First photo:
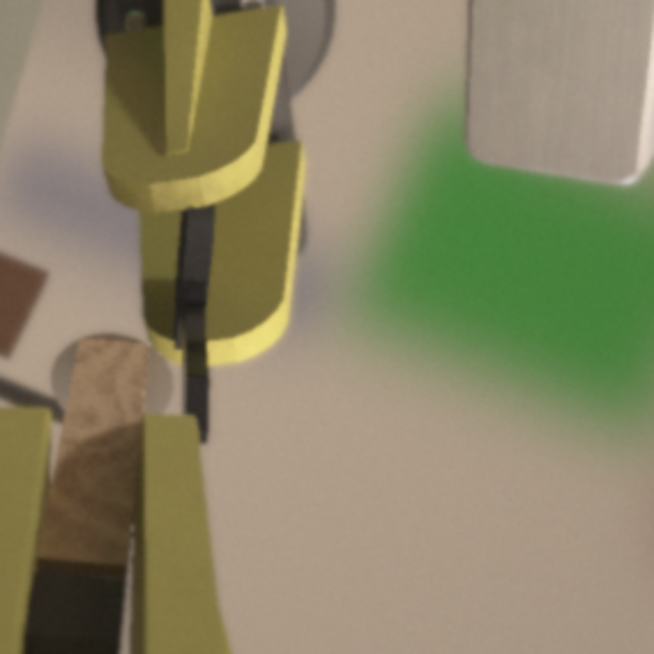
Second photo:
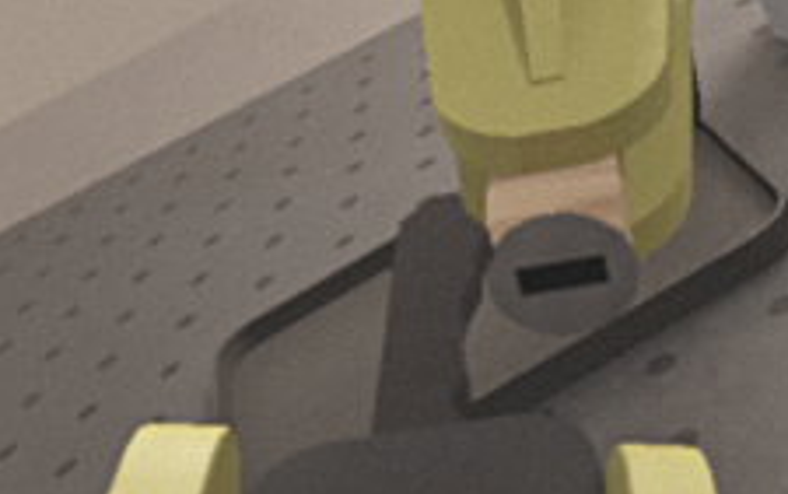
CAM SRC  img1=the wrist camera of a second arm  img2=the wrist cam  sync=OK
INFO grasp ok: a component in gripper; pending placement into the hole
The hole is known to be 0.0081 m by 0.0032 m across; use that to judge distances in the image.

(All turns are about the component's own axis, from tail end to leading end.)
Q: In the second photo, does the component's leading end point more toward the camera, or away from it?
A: away

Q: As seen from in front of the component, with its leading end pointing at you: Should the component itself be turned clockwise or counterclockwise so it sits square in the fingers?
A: counterclockwise
